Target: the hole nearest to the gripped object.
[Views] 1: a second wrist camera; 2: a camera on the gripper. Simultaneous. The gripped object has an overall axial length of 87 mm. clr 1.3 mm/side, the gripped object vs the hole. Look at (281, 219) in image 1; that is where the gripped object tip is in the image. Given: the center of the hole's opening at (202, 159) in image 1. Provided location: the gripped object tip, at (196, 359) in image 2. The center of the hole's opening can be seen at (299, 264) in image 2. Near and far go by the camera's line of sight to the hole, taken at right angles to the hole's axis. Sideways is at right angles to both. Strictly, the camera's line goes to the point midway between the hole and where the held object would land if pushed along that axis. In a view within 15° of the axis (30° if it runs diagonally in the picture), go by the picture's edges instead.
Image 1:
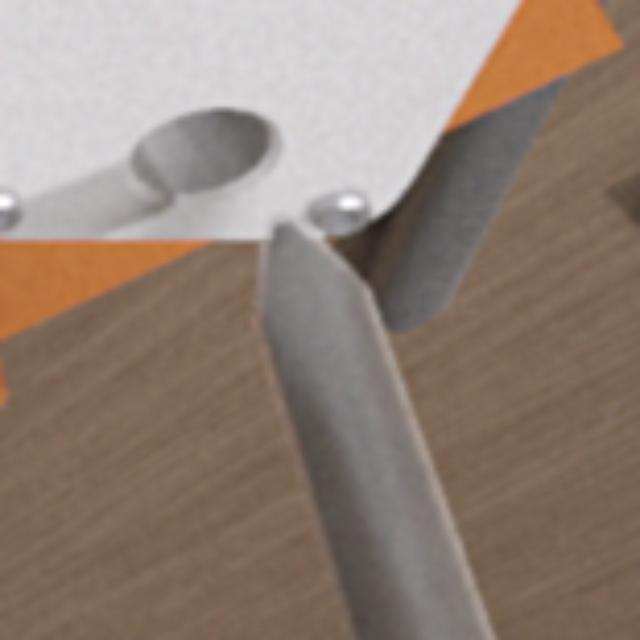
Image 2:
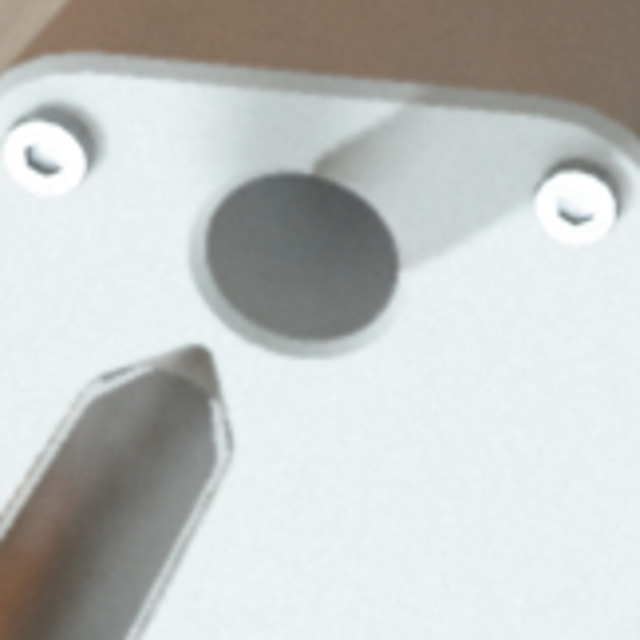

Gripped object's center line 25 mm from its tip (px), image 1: (385, 537)
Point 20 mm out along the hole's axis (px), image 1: (270, 386)
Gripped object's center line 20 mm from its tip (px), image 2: (65, 586)
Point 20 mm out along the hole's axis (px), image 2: (191, 465)
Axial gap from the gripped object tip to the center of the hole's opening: 7.3 mm
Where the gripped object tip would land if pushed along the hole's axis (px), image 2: (234, 292)
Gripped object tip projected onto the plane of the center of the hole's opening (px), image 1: (256, 142)

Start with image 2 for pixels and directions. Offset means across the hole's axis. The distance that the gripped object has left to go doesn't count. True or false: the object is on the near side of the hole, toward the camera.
False
